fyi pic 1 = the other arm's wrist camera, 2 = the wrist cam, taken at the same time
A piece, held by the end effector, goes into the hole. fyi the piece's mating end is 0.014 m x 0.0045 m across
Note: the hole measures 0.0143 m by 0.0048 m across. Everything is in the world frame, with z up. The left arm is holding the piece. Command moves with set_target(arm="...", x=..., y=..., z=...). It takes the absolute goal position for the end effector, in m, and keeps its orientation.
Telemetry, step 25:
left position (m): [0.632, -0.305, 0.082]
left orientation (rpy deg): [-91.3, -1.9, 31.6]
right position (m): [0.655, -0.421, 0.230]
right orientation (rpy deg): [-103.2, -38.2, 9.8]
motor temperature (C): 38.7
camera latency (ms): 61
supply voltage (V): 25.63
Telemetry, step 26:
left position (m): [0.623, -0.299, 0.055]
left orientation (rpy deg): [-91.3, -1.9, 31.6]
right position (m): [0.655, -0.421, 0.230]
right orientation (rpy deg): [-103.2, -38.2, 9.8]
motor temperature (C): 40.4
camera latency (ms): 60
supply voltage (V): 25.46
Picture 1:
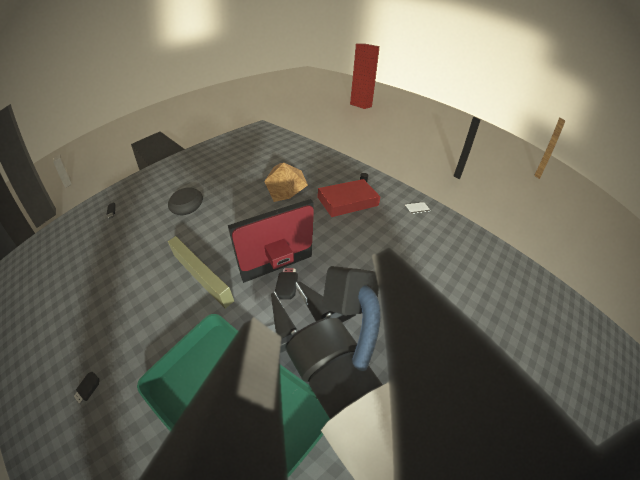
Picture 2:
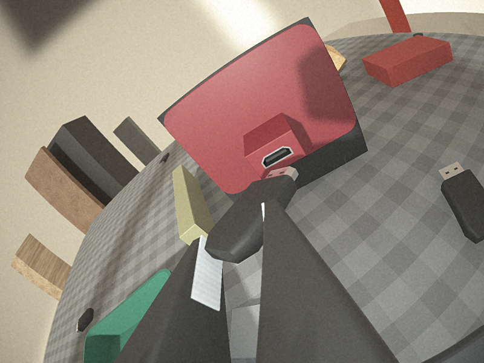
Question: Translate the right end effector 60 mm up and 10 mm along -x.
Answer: set_target(arm="right", x=0.645, y=-0.421, z=0.290)
